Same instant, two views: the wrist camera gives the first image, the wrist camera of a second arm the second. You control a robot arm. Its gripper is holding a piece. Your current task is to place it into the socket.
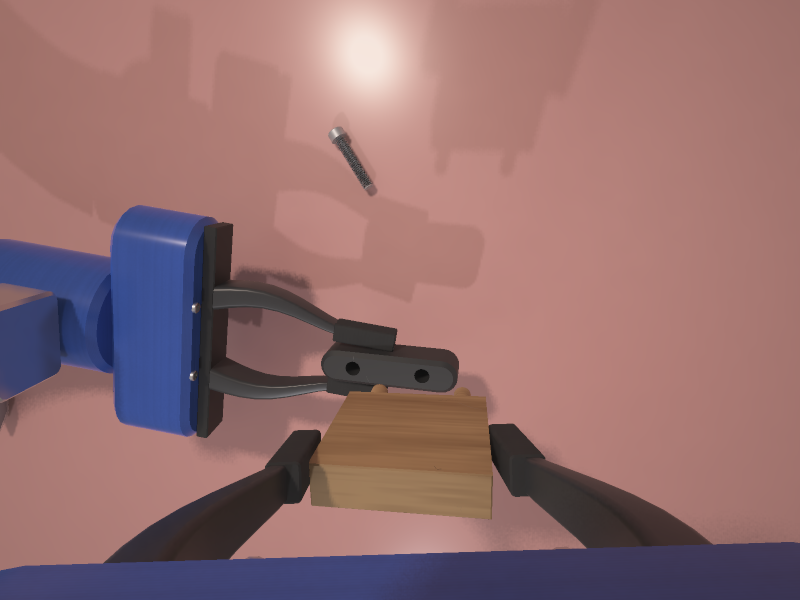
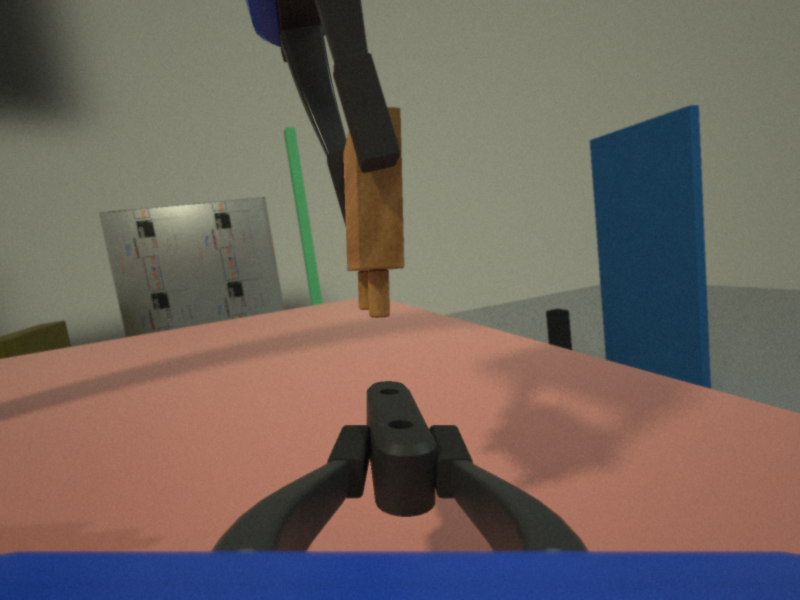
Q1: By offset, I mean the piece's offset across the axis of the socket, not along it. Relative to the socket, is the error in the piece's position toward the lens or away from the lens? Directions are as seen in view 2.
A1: Away from the lens
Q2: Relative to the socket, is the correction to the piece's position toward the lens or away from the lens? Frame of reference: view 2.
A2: Toward the lens
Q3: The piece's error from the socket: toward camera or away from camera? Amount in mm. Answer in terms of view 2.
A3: Away from camera, 18.2 mm.
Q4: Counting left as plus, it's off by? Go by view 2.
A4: 7.2 mm
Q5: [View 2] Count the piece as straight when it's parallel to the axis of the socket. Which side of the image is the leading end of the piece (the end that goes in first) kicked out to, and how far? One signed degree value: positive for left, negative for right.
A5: -2°
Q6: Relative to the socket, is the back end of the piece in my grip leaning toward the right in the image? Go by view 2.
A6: No
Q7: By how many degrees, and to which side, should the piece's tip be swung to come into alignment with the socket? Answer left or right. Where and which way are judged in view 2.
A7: 2 degrees, left
